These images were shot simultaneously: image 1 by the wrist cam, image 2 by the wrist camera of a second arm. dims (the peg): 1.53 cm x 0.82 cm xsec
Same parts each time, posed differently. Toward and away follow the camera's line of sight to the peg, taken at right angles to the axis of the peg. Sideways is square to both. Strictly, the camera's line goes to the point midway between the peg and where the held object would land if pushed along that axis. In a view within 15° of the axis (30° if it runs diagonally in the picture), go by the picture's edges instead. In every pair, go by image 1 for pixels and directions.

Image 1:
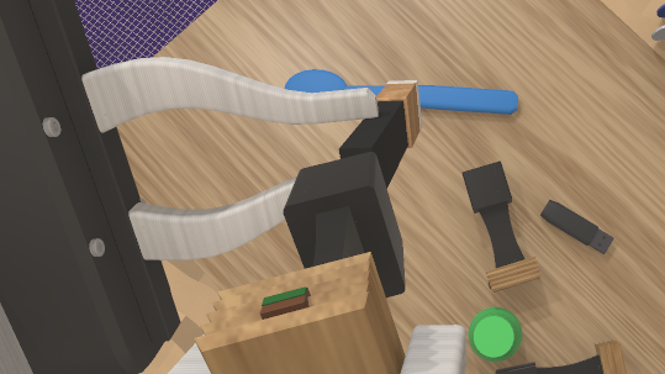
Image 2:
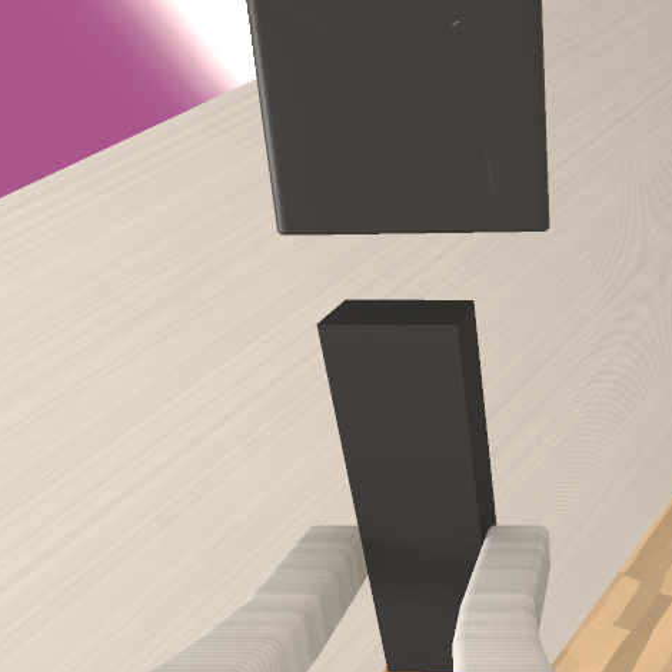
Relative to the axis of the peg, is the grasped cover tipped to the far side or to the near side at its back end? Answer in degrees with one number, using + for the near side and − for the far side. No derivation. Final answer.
6

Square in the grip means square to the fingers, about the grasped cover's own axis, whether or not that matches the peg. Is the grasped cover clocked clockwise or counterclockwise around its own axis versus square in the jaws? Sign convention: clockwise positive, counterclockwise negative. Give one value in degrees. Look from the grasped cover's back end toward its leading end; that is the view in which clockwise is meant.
-12

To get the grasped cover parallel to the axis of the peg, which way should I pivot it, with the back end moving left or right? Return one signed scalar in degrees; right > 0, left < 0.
-8

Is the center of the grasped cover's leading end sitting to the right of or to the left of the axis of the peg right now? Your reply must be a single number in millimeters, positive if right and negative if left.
3
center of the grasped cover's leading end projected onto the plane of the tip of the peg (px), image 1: [361, 194]

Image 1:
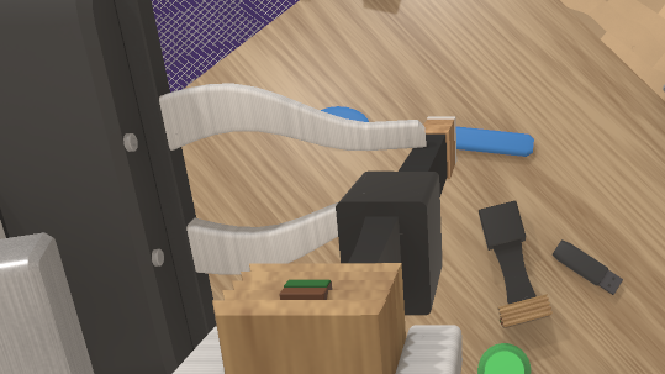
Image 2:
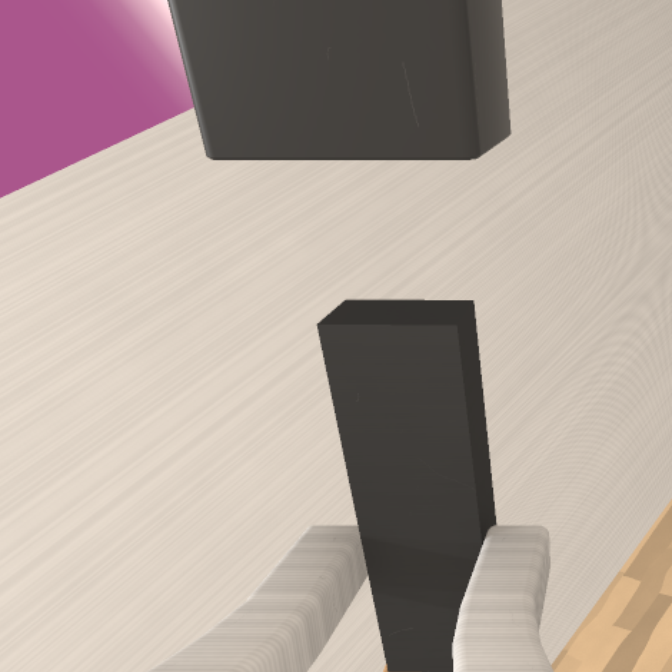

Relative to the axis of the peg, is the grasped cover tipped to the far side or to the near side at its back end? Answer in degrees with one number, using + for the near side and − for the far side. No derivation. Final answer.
0

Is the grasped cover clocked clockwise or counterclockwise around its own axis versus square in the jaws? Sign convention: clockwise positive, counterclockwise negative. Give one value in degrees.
0

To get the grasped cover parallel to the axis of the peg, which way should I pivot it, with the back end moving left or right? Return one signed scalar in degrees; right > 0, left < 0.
0

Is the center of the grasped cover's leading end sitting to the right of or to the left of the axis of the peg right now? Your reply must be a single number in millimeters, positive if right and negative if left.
0
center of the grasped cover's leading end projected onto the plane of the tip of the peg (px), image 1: [413, 199]

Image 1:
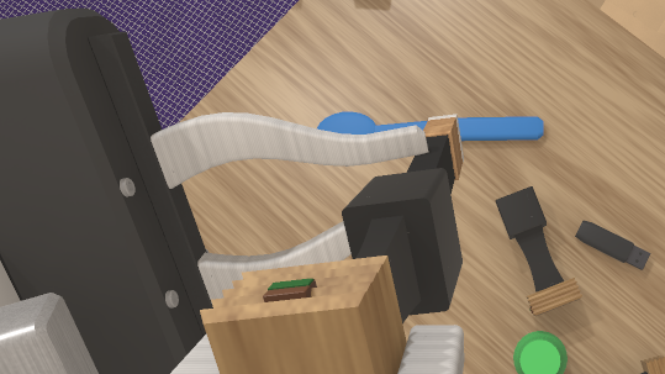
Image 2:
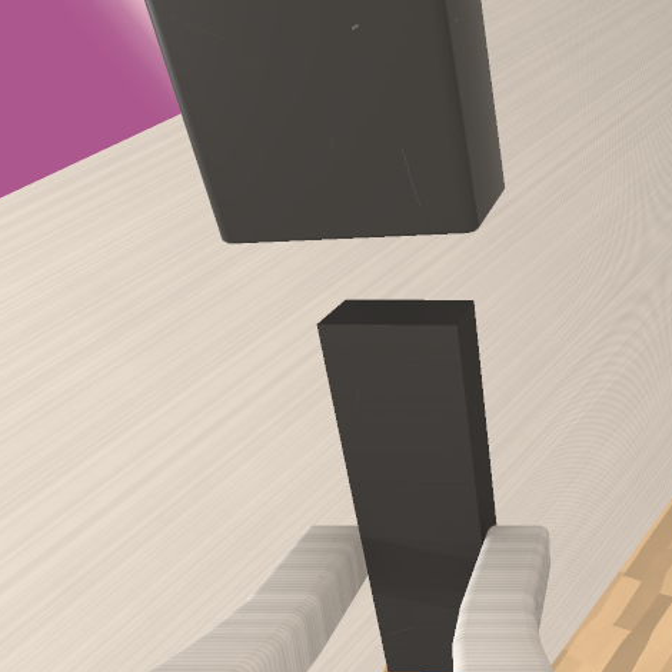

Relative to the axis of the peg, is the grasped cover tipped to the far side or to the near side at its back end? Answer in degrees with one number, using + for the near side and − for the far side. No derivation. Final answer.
1

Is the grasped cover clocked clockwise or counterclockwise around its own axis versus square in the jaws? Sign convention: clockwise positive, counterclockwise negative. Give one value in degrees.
-8

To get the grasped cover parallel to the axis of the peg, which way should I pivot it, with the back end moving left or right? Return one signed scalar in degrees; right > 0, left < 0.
4

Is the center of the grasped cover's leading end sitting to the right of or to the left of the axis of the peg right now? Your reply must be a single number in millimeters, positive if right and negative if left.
0
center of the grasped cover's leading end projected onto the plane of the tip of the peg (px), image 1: [423, 206]
